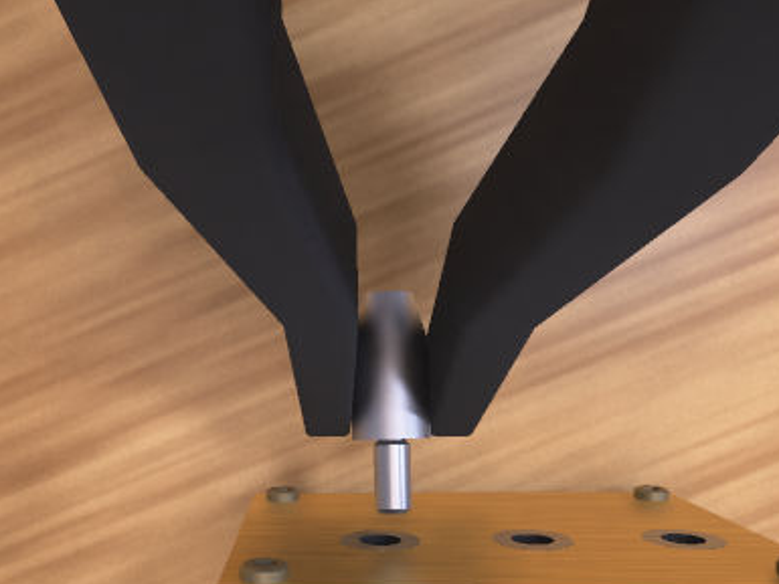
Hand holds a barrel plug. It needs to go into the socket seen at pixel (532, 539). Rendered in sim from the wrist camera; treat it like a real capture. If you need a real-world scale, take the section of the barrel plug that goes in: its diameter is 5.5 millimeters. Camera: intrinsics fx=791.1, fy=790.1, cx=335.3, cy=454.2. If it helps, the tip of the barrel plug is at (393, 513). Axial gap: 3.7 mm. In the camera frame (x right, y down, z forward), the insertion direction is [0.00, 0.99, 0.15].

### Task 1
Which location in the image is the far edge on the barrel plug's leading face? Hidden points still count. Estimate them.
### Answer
(395, 512)

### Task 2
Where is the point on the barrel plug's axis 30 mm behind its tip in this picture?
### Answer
(387, 310)

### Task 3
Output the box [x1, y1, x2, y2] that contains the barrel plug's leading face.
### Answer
[380, 511, 406, 514]

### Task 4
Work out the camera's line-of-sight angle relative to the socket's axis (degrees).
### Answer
75 degrees

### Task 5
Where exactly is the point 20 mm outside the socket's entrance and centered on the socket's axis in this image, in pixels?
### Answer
(537, 404)

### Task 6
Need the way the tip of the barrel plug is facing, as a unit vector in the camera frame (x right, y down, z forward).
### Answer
[0.03, 1.00, 0.02]

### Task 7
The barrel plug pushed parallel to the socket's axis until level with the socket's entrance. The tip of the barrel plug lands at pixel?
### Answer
(393, 537)

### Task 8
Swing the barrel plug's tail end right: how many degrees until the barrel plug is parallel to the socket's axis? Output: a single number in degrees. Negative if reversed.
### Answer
3

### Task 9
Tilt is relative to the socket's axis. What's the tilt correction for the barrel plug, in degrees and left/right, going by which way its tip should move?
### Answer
3° left

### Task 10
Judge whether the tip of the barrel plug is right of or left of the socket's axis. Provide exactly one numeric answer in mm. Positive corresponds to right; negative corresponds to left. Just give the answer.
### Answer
-20

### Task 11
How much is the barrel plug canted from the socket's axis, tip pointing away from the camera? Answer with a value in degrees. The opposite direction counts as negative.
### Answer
-7
